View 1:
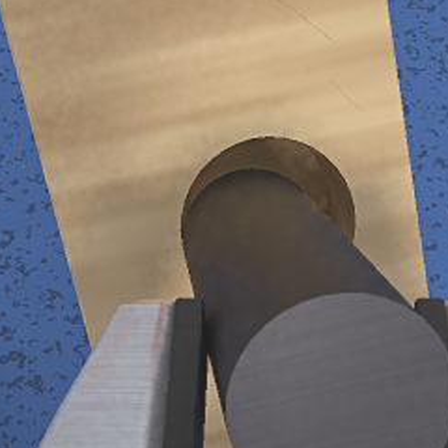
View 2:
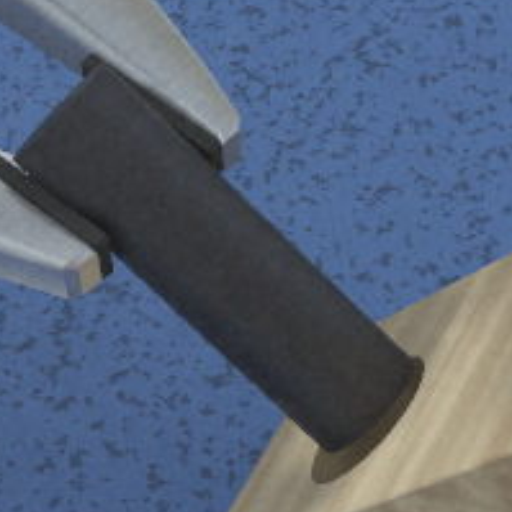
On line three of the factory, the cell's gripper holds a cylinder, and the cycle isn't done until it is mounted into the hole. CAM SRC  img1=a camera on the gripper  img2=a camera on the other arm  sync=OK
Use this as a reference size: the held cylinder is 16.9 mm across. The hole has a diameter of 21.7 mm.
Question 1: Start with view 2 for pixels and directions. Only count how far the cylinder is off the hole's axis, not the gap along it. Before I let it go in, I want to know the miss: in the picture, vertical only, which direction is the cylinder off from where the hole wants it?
Up
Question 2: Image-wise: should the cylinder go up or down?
Down
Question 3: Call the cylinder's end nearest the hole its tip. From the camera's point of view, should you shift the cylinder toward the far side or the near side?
The near side
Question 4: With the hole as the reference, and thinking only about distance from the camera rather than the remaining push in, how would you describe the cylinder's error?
Further from the camera than the target
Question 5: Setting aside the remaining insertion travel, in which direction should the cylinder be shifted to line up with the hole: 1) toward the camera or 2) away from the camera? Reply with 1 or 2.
1
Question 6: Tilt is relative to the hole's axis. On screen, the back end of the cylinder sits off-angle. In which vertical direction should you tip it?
Down
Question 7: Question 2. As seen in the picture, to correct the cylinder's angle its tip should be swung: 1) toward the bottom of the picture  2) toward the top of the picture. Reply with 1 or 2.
2
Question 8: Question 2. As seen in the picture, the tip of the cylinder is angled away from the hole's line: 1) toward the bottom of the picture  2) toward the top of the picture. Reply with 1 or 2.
1
